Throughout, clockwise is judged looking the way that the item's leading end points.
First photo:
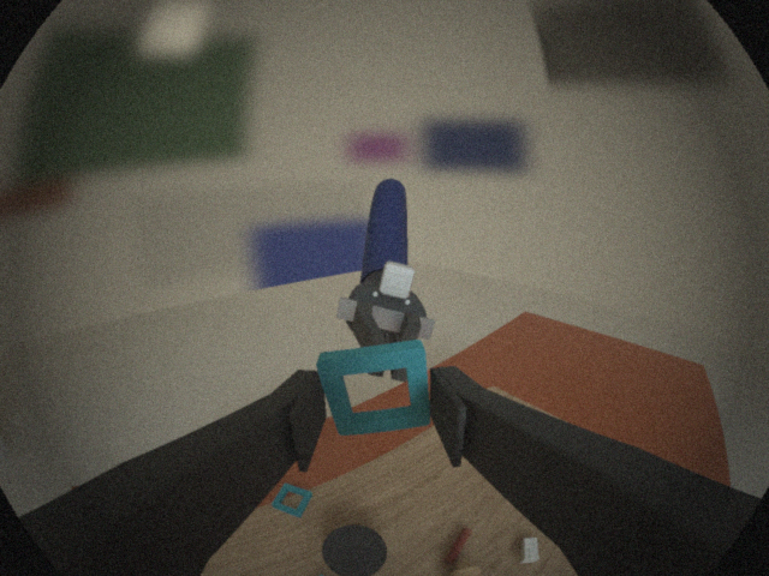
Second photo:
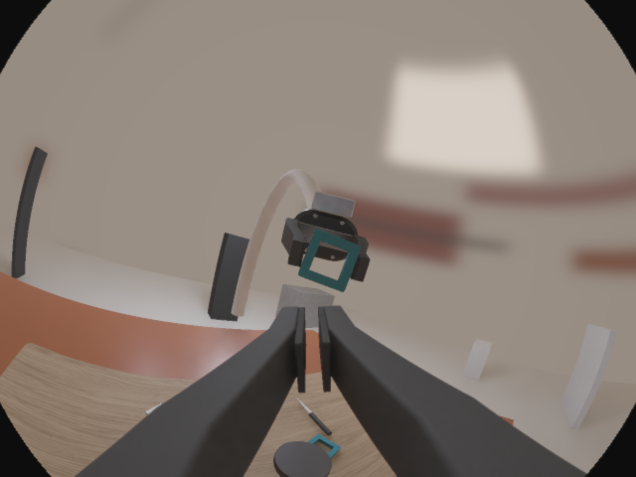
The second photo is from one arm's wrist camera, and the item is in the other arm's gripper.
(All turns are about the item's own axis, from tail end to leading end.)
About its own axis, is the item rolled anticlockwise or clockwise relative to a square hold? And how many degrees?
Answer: anticlockwise, 7 degrees
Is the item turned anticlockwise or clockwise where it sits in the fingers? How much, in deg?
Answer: anticlockwise, 7 degrees
